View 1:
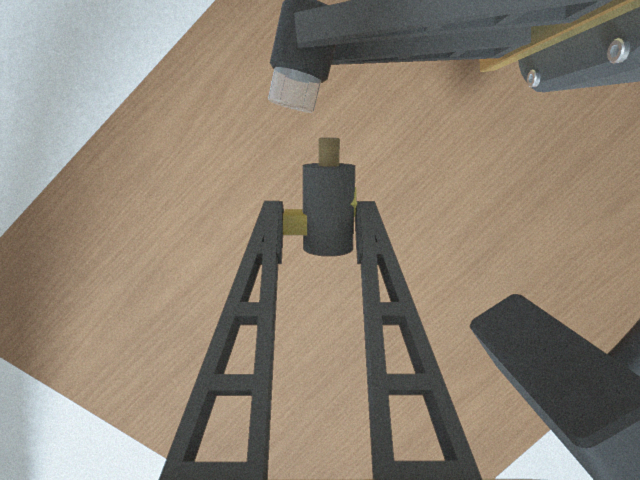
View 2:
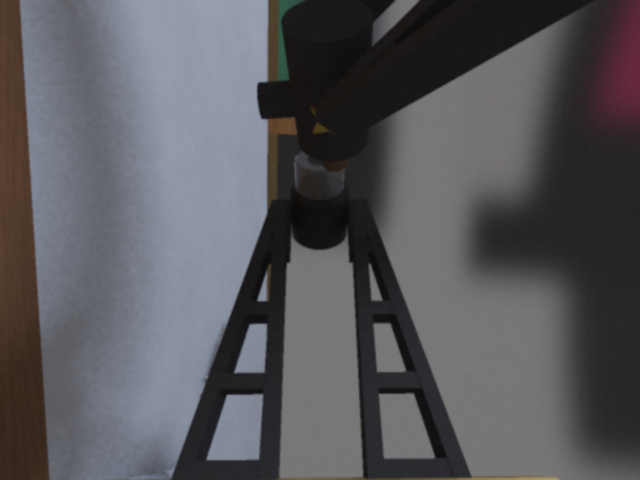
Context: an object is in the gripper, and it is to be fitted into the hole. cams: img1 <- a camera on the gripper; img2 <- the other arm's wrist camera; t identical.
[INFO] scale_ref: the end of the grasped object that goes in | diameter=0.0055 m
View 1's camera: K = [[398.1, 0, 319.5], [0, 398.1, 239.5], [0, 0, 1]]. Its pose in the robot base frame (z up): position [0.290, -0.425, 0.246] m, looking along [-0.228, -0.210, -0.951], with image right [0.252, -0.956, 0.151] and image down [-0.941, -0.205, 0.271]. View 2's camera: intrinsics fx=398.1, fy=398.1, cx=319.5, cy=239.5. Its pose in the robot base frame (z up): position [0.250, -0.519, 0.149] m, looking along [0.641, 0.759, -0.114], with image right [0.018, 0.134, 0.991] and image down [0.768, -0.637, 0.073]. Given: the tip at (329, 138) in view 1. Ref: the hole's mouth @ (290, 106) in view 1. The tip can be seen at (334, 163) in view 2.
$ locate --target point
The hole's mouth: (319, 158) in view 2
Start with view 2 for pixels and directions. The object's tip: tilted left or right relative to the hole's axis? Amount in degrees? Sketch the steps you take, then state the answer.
Tip at (334, 163)
30 mm back along its center line: (326, 18)
If it were straight, that would be at (339, 1)
The difference has a component of 12.7 px left
At about 6.28 px/mm, that's 12.7 / 6.28 = 2.0 mm
Its back end leans asin(2.0 / 30) = 4° that way, so its tip points right
Final answer: Right, 4°
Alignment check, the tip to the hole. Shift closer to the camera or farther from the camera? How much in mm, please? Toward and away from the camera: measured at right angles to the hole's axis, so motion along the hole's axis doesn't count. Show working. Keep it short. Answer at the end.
View 2: tip at (334, 163), hole at (319, 158)
View 1: tip at (329, 138), hole at (290, 106)
Let g be the gap along the axis, d the offset away from view 2's camera, and s the offset to the right in view 2
s ≈ 3.4 mm
In view 2 it looks -0.9 mm out along the axis: 0.88 g + 0.48 d - 0.01 s = -0.9
In view 1 it looks 11.4 mm across the axis (right is positive): -1.0 d - 0.05 s = 11.4
Solving: g = 5.3 mm, d = -11.6 mm
Final answer: Farther, 11.6 mm
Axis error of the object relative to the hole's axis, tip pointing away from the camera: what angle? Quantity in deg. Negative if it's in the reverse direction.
14
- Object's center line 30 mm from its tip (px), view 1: (328, 248)
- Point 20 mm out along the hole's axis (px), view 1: (273, 181)
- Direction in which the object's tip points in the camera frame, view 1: [0.00, -0.96, -0.29]
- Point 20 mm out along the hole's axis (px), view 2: (319, 74)
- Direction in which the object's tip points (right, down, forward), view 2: [0.07, 0.58, 0.81]
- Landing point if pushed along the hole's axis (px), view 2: (333, 184)
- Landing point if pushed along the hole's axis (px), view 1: (334, 117)
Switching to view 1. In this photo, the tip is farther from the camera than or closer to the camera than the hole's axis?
Closer
